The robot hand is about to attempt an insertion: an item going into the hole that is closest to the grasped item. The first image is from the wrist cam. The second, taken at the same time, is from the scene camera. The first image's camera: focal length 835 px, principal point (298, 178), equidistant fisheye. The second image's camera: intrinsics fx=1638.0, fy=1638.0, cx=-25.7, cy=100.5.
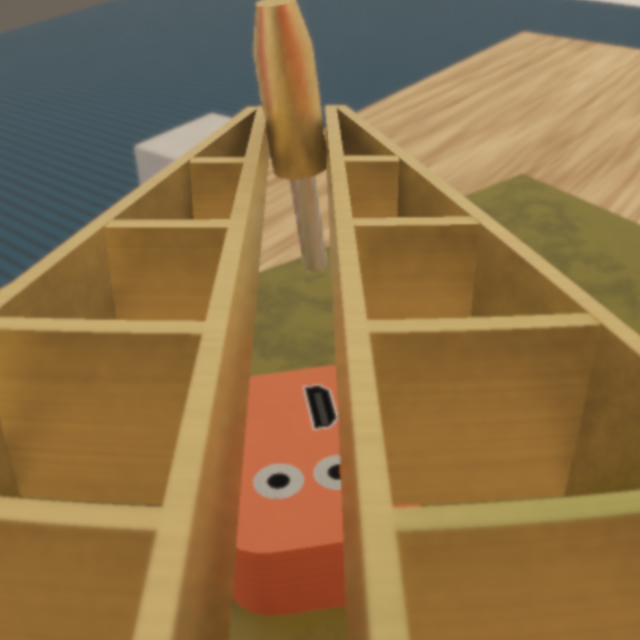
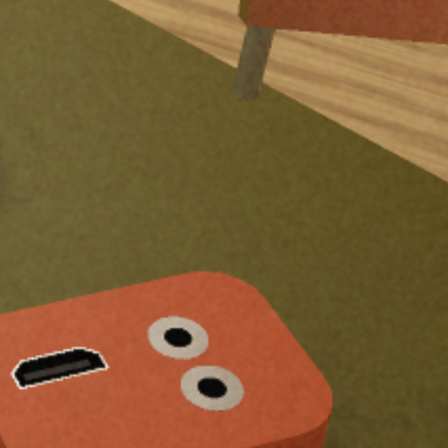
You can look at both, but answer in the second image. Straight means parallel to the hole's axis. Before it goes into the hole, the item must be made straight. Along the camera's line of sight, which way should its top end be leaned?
Away from the camera

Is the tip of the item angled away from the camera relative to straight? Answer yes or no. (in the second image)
yes

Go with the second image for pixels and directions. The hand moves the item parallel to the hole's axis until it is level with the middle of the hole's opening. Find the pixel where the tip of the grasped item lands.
(201, 342)

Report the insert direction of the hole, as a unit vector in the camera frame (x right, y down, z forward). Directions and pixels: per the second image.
[-0.05, 0.82, 0.57]

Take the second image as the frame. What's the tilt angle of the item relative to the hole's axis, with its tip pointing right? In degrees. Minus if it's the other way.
-3

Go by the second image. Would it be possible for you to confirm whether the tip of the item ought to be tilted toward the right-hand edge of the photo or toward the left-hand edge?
It ought to be tilted toward the right-hand edge.

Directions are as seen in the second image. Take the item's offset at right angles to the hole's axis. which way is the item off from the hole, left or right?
right

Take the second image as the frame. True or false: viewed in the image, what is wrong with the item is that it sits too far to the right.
True

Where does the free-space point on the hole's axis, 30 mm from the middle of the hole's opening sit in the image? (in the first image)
(331, 351)

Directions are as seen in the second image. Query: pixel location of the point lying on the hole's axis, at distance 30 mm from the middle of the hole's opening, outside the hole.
(201, 194)

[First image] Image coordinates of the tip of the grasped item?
(315, 267)

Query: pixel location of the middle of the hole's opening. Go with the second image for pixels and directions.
(178, 337)

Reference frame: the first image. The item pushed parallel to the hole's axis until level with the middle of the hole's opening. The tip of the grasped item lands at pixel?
(330, 484)

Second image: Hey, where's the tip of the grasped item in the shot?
(244, 95)

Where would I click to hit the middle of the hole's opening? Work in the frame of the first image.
(338, 472)

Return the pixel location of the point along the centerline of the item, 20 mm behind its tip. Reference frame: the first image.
(298, 155)

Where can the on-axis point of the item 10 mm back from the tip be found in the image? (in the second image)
(258, 40)

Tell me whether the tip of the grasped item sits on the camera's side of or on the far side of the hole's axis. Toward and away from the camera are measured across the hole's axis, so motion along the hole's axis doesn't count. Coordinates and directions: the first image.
Camera's side

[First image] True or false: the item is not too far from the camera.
True

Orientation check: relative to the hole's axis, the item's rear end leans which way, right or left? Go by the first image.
Left

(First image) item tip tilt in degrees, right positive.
4

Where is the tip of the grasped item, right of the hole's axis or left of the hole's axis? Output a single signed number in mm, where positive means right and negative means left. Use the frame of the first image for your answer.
-1.8

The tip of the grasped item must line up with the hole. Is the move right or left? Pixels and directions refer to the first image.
Right
